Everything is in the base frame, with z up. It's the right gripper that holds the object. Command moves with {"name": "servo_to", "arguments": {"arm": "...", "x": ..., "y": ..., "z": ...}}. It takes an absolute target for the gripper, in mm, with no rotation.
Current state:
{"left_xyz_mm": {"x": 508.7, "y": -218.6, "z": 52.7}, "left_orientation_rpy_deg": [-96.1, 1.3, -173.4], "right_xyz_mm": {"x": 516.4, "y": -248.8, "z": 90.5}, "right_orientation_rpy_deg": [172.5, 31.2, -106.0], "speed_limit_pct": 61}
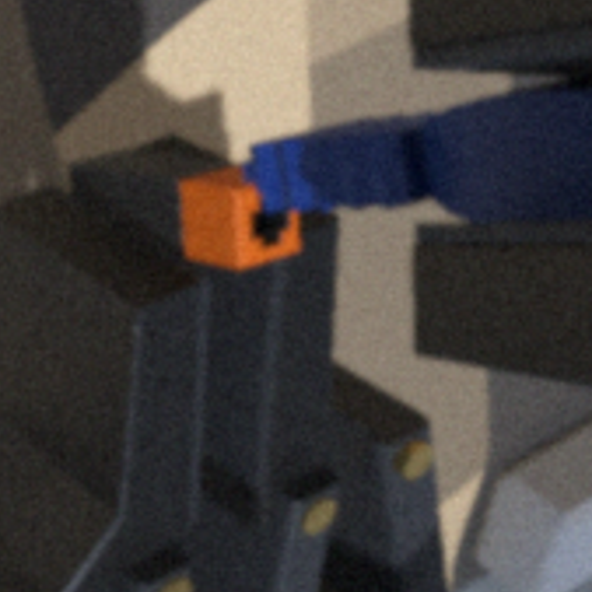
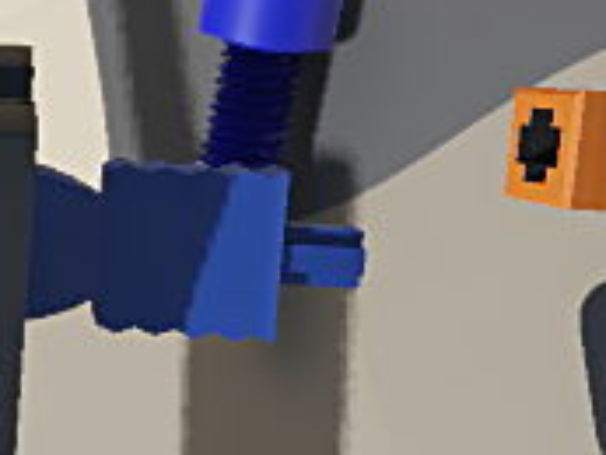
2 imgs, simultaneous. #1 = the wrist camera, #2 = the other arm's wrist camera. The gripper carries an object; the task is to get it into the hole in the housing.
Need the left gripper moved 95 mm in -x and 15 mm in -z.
{"name": "servo_to", "arguments": {"arm": "left", "x": 413.7, "y": -218.6, "z": 37.7}}
